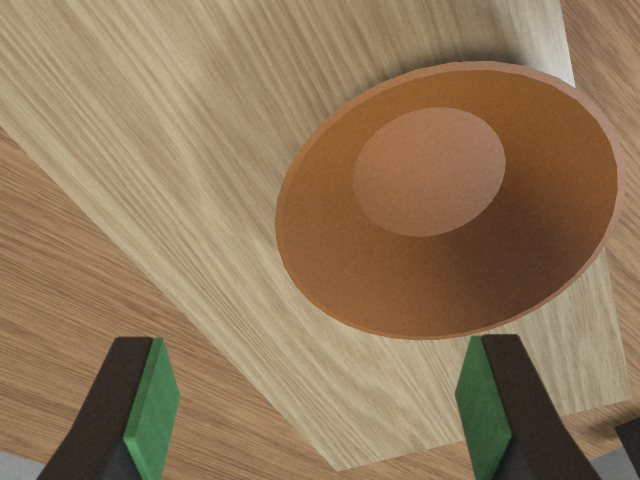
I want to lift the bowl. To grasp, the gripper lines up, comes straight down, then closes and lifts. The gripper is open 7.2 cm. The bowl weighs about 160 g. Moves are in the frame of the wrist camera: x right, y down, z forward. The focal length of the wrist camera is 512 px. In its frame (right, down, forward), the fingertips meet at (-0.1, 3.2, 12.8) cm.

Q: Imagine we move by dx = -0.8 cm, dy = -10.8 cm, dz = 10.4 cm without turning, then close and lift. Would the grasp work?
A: No
